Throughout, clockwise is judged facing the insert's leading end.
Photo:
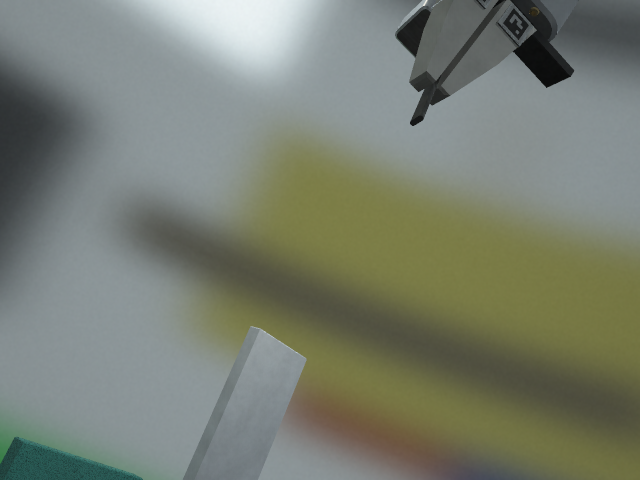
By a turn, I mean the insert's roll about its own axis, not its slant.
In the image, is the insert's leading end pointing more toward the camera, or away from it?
toward

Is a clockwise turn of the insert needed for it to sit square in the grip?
no
